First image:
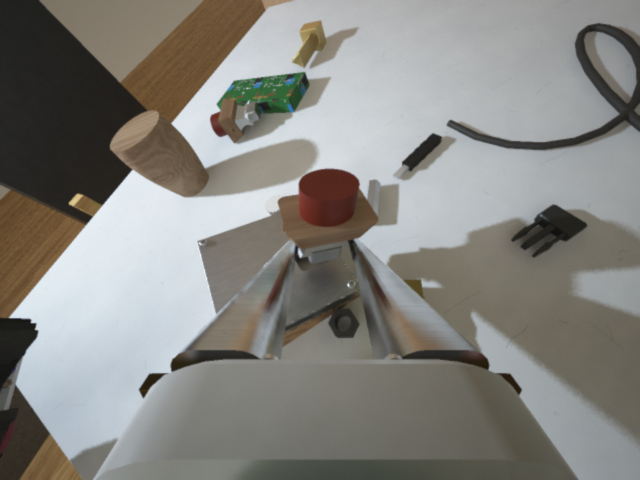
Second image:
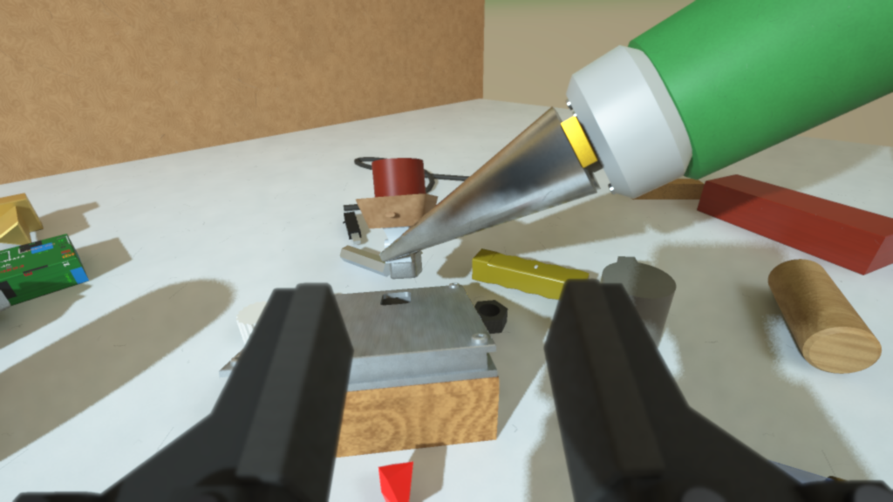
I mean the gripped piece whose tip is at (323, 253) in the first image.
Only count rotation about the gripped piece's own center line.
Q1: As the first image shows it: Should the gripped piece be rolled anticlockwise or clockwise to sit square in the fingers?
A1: Clockwise
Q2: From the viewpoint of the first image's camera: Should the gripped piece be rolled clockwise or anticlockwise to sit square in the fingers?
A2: Clockwise
